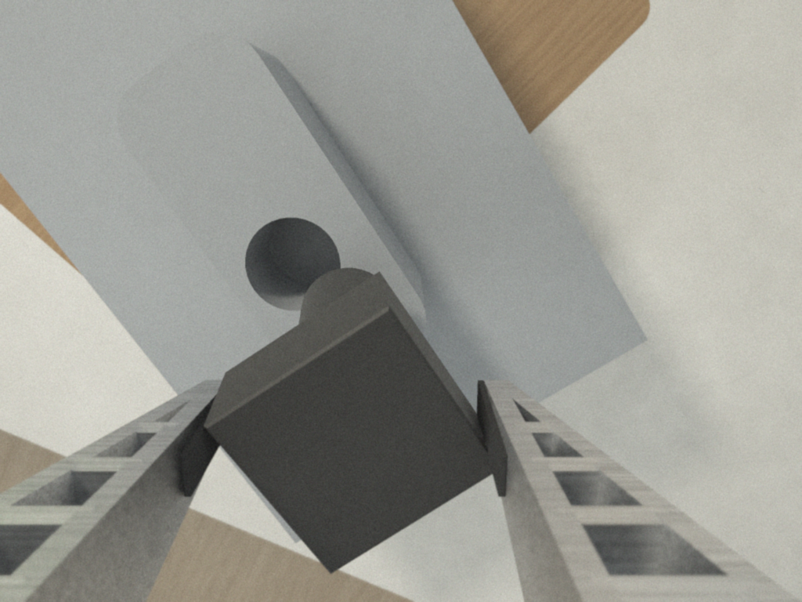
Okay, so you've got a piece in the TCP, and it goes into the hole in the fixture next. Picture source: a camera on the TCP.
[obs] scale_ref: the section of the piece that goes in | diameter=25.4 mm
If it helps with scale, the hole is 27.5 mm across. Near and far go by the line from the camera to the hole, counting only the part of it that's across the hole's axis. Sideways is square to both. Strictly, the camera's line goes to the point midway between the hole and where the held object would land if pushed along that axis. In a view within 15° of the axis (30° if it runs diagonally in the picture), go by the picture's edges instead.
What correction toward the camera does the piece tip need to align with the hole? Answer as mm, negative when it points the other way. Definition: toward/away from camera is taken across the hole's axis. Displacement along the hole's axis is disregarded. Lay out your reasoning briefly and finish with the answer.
Leading end at (348, 313), hole at (292, 265)
Gap along the axis ≈ 15.2 mm
Pushed straight in, it lands at (352, 298)
Its miss has a component of 4.2 px away from the camera
Scale that way ≈ 3.33 px/mm
Offset = 4.2 / 3.33 = 1.3 mm
=> 1.3
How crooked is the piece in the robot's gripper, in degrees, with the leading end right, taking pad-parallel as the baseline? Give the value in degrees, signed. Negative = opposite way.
-6
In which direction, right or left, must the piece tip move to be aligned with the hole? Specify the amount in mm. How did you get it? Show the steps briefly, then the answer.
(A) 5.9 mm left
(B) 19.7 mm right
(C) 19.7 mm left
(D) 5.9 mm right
Leading end at (348, 313), hole at (292, 265)
Gap along the axis ≈ 15.2 mm
Pushed straight in, it lands at (352, 298)
Its miss has a component of 68.4 px right
Scale that way ≈ 3.47 px/mm
Offset = 68.4 / 3.47 = 19.7 mm
=> C
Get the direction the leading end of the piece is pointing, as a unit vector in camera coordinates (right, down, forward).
[-0.10, -0.29, 0.95]
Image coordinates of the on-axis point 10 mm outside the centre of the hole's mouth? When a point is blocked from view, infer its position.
(287, 272)
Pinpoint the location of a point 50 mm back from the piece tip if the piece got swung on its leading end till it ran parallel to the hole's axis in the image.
(328, 385)
